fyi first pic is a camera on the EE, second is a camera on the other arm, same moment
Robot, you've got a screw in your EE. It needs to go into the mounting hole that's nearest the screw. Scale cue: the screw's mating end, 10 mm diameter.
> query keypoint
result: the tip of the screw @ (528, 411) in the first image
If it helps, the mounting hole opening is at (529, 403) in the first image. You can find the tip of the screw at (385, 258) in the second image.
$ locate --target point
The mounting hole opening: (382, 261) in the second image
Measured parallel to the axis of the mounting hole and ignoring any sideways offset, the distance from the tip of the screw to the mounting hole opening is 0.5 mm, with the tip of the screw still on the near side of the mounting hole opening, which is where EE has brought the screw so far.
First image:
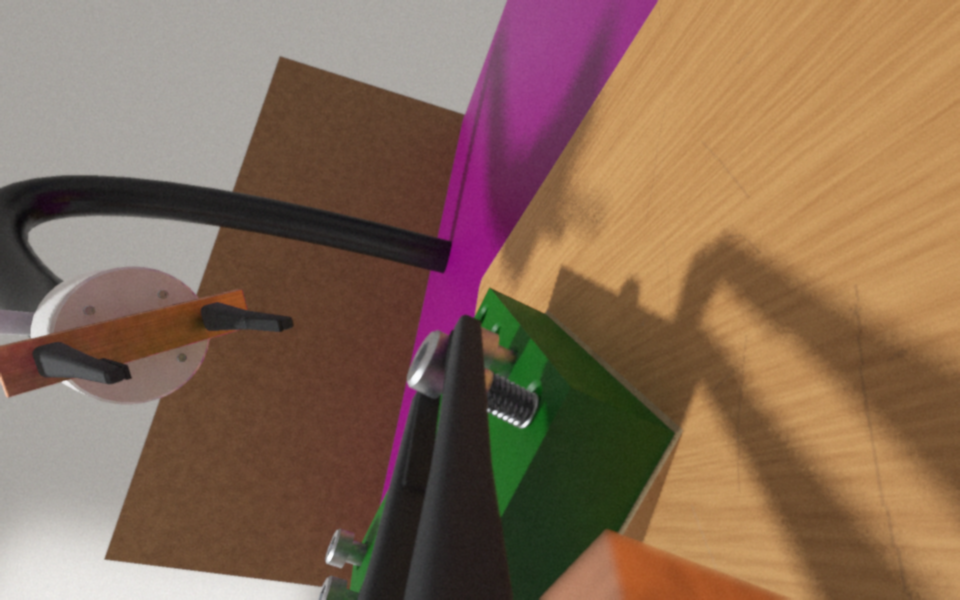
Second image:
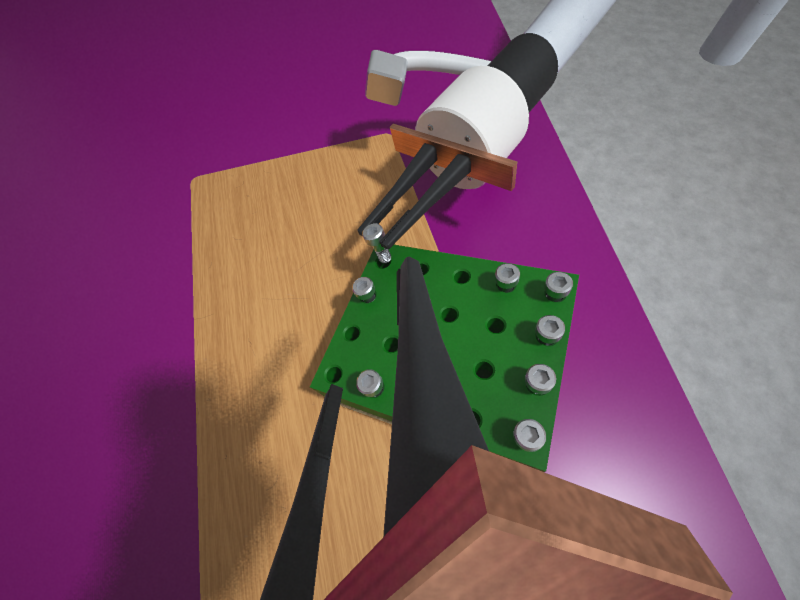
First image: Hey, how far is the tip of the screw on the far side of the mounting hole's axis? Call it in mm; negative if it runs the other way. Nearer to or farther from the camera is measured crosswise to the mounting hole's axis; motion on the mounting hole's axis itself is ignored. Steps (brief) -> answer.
The first image: leading end at (528, 411), mounting hole at (529, 403)
The second image: leading end at (385, 258), mounting hole at (382, 261)
Let g be the gap along the axis, d the offset away from the first image's camera, and s the offset downward in the first image
s ≈ 2.0 mm
In the first image it looks -0.6 mm out along the axis: 0.93 g + 0.36 d = -0.6
In the second image it looks 1.8 mm out along the axis: 0.62 g - 0.71 d - 0.32 s = 1.8
Solving: g = 0.5 mm, d = -3.0 mm
Answer: -3.0

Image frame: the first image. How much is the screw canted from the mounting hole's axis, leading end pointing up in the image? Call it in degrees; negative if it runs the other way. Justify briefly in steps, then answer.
Leading end at (528, 411)
30 mm back along its center line: (428, 360)
If it were straight, that would be at (423, 367)
The difference has a component of 8.3 px up in the image
At about 4.08 px/mm, that's 8.3 / 4.08 = 2.0 mm
Its rear end leans asin(2.0 / 30) = 4° that way, so its leading end points down in the image
Answer: -4
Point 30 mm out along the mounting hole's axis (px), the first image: (426, 360)
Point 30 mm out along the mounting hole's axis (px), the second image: (372, 237)
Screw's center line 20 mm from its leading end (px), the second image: (377, 241)
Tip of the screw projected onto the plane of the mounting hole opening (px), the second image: (385, 258)
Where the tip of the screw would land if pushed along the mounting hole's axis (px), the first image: (530, 412)
